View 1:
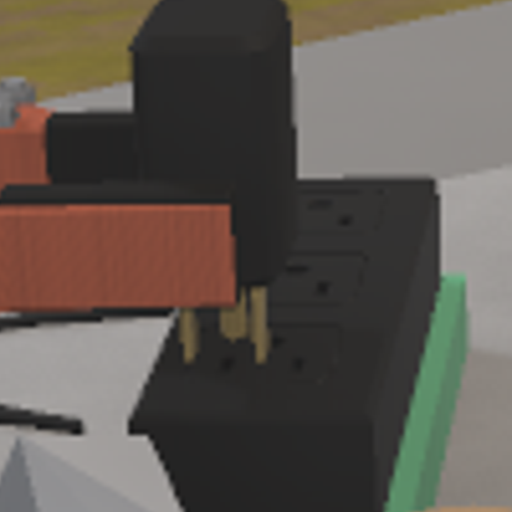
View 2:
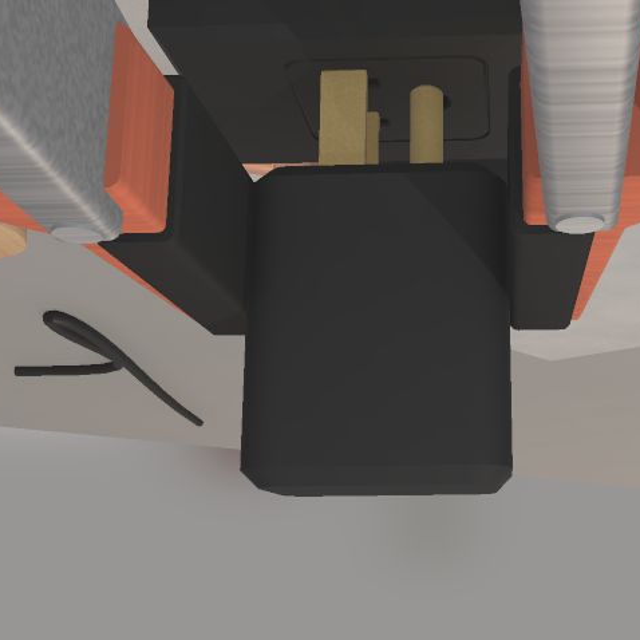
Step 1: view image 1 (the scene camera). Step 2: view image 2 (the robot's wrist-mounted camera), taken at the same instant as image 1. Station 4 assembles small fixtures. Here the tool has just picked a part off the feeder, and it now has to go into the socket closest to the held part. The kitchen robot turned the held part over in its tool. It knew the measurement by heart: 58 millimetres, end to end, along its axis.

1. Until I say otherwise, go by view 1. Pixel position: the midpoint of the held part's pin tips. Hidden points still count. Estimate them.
(230,346)
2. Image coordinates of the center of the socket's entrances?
(264,353)
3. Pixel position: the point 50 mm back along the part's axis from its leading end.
(212,61)
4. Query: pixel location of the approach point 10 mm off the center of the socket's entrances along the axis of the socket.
(261,298)
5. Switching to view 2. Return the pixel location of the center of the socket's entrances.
(393,103)
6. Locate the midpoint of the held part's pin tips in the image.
(386,92)
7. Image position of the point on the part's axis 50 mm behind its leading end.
(383,431)
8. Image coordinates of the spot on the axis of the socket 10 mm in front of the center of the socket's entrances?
(393,164)
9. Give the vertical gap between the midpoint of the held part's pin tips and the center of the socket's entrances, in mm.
1 mm
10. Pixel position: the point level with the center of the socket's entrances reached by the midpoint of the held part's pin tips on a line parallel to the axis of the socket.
(386,84)
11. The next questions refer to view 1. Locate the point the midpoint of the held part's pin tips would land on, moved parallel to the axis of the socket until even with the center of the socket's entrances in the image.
(231,353)
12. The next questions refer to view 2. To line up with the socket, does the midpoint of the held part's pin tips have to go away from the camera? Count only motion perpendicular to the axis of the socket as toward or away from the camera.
yes
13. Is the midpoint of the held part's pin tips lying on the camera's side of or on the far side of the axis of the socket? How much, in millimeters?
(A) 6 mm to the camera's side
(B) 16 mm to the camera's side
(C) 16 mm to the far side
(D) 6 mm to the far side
A
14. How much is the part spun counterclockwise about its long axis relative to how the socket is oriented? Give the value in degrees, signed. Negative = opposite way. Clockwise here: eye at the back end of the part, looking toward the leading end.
0
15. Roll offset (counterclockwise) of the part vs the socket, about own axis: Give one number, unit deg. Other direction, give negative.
0
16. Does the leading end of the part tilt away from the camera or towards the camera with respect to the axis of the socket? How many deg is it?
0°
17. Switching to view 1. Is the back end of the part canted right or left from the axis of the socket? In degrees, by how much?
0°
